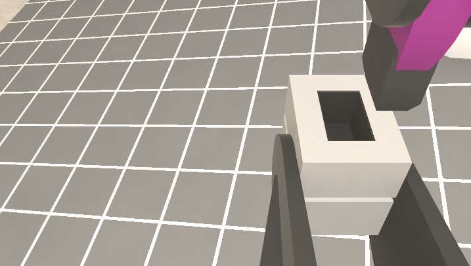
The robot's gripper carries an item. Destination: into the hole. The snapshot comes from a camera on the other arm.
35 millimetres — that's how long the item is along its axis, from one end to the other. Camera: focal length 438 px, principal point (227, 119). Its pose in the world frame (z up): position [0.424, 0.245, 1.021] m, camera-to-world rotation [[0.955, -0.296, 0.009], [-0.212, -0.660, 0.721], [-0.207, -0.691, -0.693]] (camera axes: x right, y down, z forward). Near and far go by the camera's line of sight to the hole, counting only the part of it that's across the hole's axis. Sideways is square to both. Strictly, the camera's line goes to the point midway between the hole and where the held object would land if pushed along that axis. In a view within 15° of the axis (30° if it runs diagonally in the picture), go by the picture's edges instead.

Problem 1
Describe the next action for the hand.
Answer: Move the item 5.2 mm left and 3.6 mm farther from the camera. Then guide it straight in.
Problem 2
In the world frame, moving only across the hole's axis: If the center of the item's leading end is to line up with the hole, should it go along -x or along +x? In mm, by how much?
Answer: -x, 2.1 mm
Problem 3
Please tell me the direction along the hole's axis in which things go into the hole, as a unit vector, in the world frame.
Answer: [-0.20, 0.05, -0.98]
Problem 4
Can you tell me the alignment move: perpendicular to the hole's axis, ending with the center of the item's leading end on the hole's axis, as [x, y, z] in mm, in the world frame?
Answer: [-2.1, 5.9, 0.7]
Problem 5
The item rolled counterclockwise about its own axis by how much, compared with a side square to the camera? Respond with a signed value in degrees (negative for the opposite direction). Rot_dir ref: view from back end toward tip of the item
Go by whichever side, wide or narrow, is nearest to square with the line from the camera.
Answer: +25
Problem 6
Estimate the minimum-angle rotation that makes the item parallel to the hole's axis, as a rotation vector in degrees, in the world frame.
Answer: [0, 0, 0]
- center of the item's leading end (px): (385, 92)
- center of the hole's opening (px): (344, 114)
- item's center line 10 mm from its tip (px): (403, 38)
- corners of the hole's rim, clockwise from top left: (318, 91), (358, 91), (373, 139), (328, 139)
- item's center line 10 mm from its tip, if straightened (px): (403, 38)
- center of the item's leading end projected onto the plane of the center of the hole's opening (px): (370, 136)
